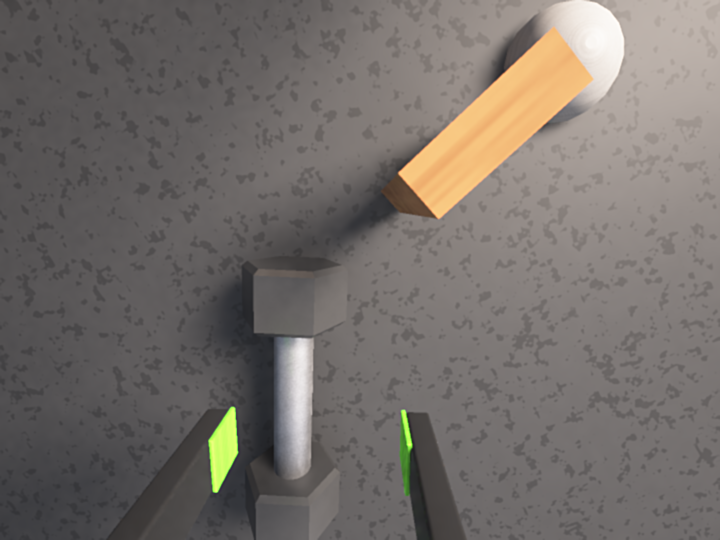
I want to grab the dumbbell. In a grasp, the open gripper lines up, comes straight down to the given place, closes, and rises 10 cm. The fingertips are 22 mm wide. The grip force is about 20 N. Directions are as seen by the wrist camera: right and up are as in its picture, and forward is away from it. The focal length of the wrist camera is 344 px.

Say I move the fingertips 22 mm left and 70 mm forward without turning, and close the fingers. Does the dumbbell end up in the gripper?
Yes
